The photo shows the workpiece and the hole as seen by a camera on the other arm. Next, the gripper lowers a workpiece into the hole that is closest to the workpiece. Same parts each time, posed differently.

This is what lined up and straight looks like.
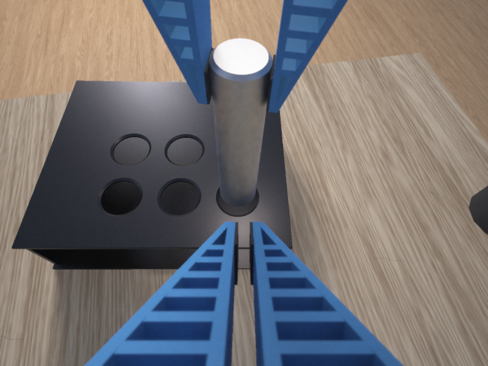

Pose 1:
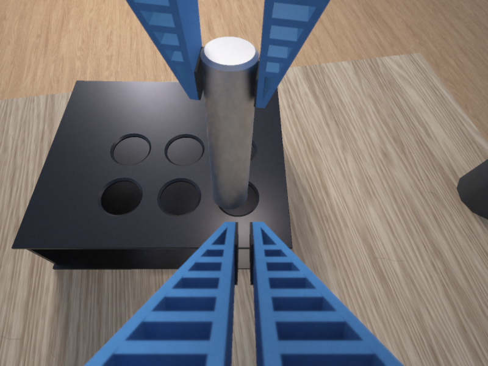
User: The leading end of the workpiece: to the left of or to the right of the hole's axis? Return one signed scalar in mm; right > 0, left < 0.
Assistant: -6.3

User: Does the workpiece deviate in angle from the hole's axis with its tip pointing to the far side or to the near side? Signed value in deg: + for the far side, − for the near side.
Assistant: -6

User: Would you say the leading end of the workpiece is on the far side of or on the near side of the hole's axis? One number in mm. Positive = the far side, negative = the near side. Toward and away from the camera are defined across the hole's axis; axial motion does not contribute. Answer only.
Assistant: -1.0
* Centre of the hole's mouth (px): (237, 196)
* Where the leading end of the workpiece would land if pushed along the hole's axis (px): (230, 198)
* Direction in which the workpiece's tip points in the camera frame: [-0.04, 0.59, 0.81]

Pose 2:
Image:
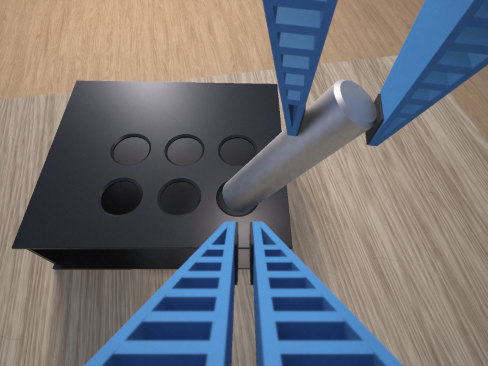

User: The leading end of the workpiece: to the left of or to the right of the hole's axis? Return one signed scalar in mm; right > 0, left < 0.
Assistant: -0.4

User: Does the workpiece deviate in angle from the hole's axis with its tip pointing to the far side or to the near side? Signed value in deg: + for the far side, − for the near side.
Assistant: 2

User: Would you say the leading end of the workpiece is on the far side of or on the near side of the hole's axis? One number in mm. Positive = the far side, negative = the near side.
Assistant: -2.8
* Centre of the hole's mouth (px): (237, 196)
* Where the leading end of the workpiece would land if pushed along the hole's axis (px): (237, 199)
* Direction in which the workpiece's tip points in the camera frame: [-0.49, 0.41, 0.77]

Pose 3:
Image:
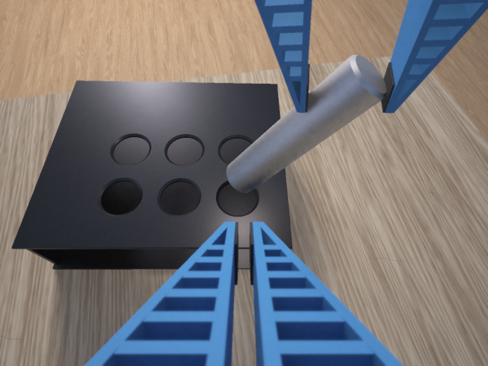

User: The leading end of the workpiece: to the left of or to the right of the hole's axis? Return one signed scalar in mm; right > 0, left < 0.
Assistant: 1.3

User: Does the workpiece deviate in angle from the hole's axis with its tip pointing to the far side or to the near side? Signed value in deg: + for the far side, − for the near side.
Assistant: -1

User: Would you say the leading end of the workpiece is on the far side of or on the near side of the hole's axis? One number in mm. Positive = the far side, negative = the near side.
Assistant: 12.4
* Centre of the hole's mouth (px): (237, 196)
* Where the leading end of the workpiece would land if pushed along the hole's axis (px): (239, 184)
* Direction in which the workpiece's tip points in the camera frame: [-0.56, 0.42, 0.72]
